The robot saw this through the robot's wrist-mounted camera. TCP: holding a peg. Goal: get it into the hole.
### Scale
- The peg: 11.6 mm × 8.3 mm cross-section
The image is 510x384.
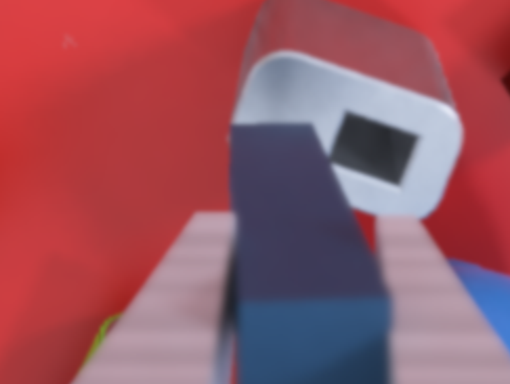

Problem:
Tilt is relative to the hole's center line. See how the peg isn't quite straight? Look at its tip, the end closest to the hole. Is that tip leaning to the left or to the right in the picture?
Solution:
Left
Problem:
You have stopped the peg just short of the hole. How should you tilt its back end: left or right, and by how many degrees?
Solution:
Left, 6°
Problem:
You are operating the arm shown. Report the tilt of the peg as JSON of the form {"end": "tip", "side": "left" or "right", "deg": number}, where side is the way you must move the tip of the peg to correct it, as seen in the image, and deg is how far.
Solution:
{"end": "tip", "side": "right", "deg": 6}
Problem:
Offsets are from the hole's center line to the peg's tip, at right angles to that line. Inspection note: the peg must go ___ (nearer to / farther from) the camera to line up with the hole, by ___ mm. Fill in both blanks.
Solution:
Farther from, 6 mm
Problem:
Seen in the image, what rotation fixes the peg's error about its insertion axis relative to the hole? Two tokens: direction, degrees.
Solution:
clockwise 19
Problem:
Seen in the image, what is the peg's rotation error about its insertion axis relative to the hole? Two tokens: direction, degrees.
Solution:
anticlockwise 19
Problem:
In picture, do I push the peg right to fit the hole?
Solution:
Yes
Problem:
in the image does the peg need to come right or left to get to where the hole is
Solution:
right
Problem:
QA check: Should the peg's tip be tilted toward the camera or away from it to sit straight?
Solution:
The tip should be tilted 13° toward the camera.
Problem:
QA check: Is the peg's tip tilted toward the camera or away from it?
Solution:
The tip is tilted 13° away from the camera.
